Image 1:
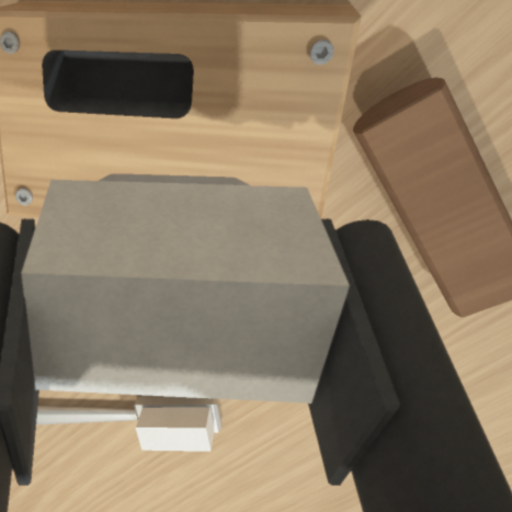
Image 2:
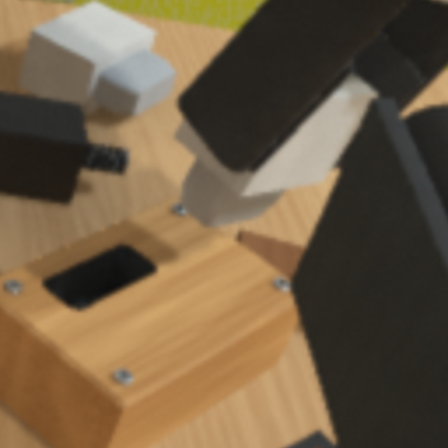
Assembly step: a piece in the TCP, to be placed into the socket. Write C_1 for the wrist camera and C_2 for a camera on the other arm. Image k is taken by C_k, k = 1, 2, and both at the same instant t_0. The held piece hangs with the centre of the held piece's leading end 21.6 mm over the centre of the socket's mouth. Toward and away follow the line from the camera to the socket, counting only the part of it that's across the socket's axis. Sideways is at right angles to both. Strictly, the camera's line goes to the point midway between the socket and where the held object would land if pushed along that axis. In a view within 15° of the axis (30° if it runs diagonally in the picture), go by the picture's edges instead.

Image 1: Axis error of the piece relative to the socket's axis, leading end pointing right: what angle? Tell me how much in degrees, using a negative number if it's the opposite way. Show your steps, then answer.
Leading end at (171, 198)
30 mm back along its center line: (175, 308)
If it were straight, that would be at (130, 283)
The difference has a component of 45.4 px right
At about 7.6 px/mm, that's 45.4 / 7.6 = 6.0 mm
Its tail end leans asin(6.0 / 30) = 12° that way, so its leading end points left
Final answer: -12
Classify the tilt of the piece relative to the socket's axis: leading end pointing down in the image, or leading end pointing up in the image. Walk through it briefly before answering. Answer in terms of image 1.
Leading end at (171, 198)
30 mm back along its center line: (175, 308)
If it were straight, that would be at (130, 283)
The difference has a component of 22.0 px down in the image
At about 6.55 px/mm, that's 22.0 / 6.55 = 3.4 mm
Its tail end leans asin(3.4 / 30) = 7° that way, so its leading end points up in the image
Final answer: up
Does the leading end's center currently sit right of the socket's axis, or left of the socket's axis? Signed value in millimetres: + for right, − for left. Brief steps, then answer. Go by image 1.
Leading end at (171, 198), socket at (115, 84)
Gap along the axis ≈ 21.6 mm
Pushed straight in, it lands at (190, 159)
Its miss has a component of 77.8 px right
Scale that way ≈ 4.95 px/mm
Offset = 77.8 / 4.95 = 15.7 mm
Final answer: 15.7
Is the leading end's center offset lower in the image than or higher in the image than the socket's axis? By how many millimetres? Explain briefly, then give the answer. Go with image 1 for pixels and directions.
Leading end at (171, 198), socket at (115, 84)
Gap along the axis ≈ 21.6 mm
Pushed straight in, it lands at (190, 159)
Its miss has a component of 69.5 px down in the image
Scale that way ≈ 5.11 px/mm
Offset = 69.5 / 5.11 = 13.6 mm
Final answer: lower, 13.6 mm
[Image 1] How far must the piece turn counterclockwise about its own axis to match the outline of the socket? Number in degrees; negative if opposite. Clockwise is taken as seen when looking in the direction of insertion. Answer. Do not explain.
2
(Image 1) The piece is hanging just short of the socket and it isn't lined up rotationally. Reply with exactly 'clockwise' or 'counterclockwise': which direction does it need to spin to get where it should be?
counterclockwise
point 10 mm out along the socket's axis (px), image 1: (101, 95)
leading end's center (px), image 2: (220, 210)
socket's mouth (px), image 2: (101, 276)
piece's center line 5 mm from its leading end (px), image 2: (231, 191)
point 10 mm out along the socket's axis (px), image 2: (113, 239)
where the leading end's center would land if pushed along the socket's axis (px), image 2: (190, 288)
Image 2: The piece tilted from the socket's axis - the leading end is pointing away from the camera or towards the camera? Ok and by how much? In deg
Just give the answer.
towards, 7 degrees
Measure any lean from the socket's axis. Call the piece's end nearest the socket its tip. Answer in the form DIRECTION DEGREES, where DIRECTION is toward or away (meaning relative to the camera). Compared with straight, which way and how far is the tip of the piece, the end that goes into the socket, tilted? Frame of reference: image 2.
toward 7
